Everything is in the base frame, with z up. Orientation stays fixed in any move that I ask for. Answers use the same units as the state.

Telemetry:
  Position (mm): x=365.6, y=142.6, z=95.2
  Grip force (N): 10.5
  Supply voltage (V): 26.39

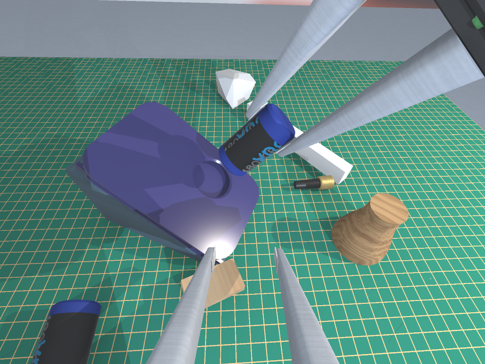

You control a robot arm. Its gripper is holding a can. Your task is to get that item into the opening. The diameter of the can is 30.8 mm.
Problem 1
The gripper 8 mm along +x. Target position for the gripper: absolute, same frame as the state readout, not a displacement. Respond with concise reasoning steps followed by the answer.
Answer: Now at x=365.6, y=142.6, z=95.2
Move by x=8.0, y=0.0, z=0.0
x: 365.6 + 8.0 = 373.6
y: 142.6 + 0.0 = 142.6
z: 95.2 + 0.0 = 95.2
So: x=373.6, y=142.6, z=95.2
